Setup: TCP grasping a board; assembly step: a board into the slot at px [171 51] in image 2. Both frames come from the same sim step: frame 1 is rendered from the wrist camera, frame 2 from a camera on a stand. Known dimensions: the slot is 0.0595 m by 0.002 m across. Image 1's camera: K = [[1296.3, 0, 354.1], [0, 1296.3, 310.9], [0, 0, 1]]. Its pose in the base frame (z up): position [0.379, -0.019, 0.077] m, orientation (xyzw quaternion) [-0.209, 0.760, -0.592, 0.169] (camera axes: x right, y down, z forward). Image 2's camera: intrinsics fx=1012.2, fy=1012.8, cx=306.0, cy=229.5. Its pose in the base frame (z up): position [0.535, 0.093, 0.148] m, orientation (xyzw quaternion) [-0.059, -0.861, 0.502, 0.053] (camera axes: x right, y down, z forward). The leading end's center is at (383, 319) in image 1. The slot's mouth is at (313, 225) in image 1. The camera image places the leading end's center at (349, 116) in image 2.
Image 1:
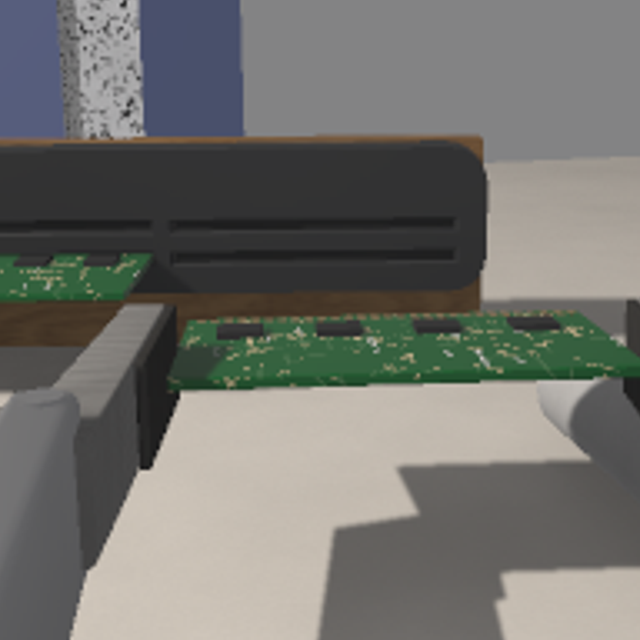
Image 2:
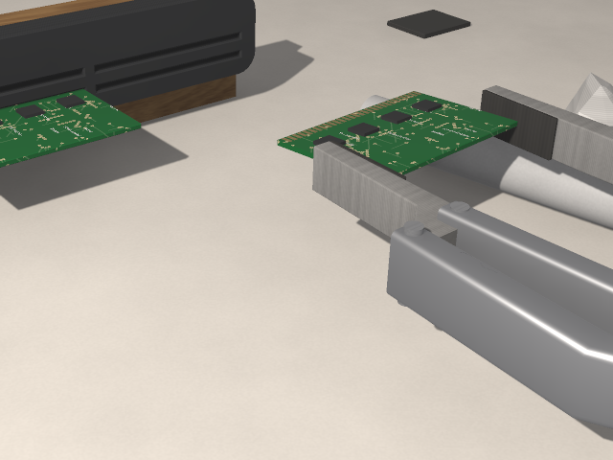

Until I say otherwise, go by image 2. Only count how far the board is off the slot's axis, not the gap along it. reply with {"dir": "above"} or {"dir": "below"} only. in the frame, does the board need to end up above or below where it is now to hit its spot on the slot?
{"dir": "below"}
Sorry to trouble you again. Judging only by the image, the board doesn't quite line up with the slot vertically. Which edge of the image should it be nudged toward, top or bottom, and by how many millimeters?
Bottom, 6.0 mm
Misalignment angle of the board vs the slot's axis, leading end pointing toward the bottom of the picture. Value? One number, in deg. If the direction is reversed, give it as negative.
+5
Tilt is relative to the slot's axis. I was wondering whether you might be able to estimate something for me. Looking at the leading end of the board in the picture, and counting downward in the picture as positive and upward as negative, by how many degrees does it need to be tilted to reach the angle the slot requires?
-5°
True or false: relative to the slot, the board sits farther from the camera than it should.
True
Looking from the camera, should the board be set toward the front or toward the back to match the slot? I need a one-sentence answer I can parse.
It should be set toward the front.
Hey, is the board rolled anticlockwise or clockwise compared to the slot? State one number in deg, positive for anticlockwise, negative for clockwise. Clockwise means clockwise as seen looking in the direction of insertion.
0
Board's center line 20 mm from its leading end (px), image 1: (395, 345)
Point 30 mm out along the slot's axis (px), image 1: (309, 254)
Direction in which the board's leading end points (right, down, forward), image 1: [-0.06, -0.17, 0.98]
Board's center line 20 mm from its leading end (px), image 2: (398, 132)
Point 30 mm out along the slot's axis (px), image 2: (223, 77)
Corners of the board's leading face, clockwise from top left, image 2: (278, 138), (411, 91), (411, 96), (279, 144)
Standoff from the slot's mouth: 76.8 mm
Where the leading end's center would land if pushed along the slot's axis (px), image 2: (201, 47)
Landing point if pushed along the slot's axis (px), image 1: (373, 229)
